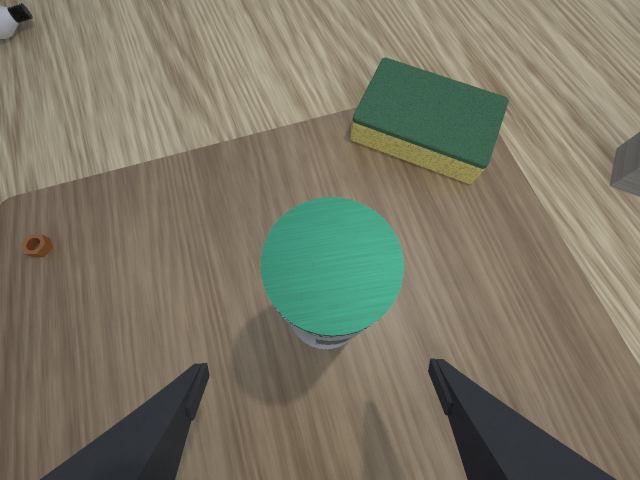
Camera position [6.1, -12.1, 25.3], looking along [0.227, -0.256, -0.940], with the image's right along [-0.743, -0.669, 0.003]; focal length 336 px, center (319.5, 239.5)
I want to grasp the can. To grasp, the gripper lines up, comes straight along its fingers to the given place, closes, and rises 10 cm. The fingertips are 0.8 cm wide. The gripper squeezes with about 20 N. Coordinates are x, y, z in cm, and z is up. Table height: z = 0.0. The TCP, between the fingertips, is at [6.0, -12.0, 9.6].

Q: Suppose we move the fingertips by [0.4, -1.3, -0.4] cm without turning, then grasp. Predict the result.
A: It slips out as the fingers close.

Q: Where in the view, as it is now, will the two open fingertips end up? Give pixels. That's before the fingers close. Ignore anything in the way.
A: [227, 339] and [435, 335]
